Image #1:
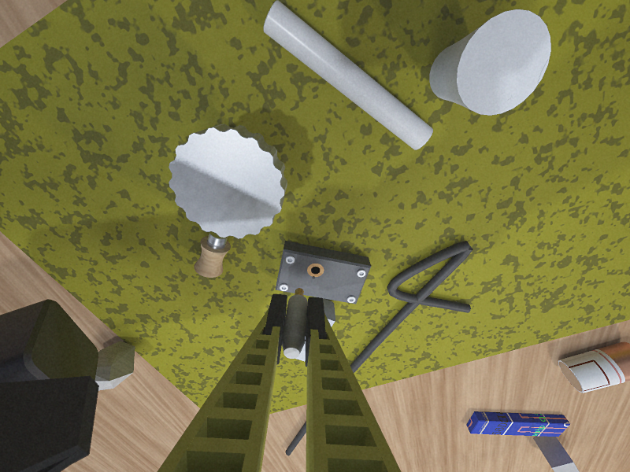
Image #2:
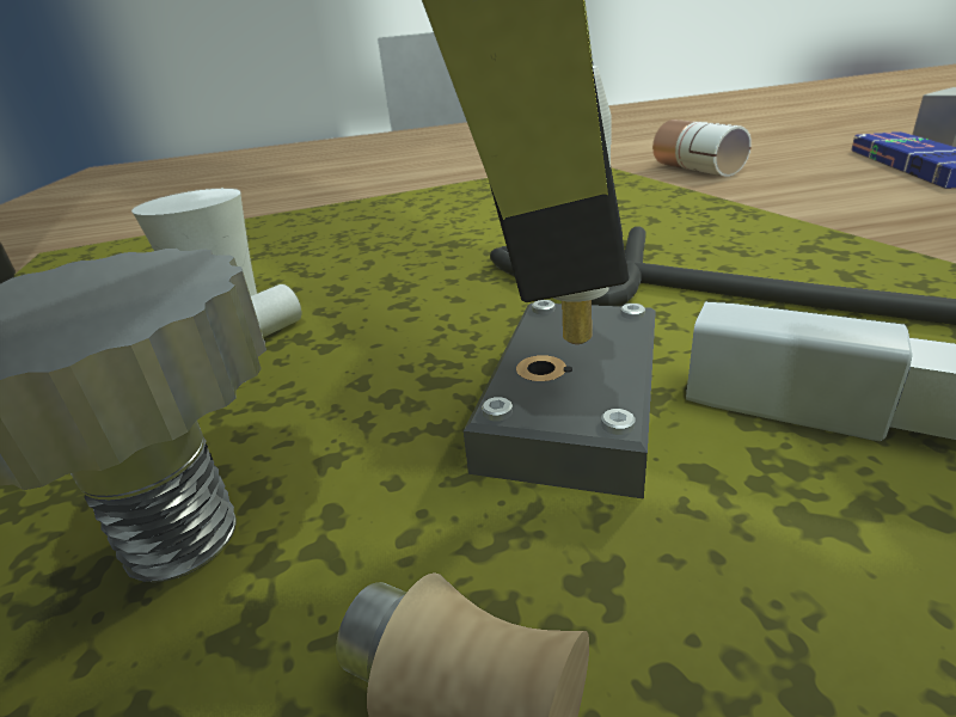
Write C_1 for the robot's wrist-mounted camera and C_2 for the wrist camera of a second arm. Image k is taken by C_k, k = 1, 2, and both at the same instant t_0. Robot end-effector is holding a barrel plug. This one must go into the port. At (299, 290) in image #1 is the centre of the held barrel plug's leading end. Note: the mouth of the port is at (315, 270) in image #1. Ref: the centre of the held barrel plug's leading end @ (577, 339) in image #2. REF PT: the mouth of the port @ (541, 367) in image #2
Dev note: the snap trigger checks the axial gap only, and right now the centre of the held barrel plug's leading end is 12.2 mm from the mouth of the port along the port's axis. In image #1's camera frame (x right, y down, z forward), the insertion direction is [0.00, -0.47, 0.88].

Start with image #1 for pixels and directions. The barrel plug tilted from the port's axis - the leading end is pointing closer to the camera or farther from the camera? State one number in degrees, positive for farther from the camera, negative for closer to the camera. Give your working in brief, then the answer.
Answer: If it were straight, the barrel plug would be seen about 40° from end-on
It's seen about 39° from end-on
Its back end leans 40 - 39 = 1° closer to the camera, so its leading end points farther from the camera
Final answer: 1
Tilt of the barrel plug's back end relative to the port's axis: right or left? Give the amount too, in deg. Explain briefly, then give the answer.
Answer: Leading end at (299, 290)
30 mm back along its center line: (295, 326)
If it were straight, that would be at (296, 327)
The difference has a component of 1.8 px left
At about 1.87 px/mm, that's 1.8 / 1.87 = 1.0 mm
Its back end leans asin(1.0 / 30) = 2° that way, so its leading end points right
Final answer: left, 2°
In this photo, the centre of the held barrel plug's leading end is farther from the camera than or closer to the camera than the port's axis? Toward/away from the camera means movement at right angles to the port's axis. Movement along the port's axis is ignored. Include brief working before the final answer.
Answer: Image #1: leading end at (299, 290), port at (315, 270)
Image #2: leading end at (577, 339), port at (541, 367)
Let g be the gap along the axis, d the offset away from image #1's camera, and s the offset to the right in image #1
s ≈ -9.9 mm
In image #1 it looks 12.7 mm out along the axis: 0.58 g + 0.81 d + 0.04 s = 12.7
In image #2 it looks 5.3 mm out along the axis: 0.86 g - 0.01 d + 0.51 s = 5.3
Solving: g = 12.1 mm, d = 7.5 mm
Final answer: farther
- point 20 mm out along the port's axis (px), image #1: (315, 290)
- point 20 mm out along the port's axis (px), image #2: (538, 283)
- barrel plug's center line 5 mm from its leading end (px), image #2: (576, 316)
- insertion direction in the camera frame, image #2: [0.09, 0.87, 0.48]
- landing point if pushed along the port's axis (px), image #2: (577, 392)
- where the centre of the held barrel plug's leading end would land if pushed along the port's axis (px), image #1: (300, 278)
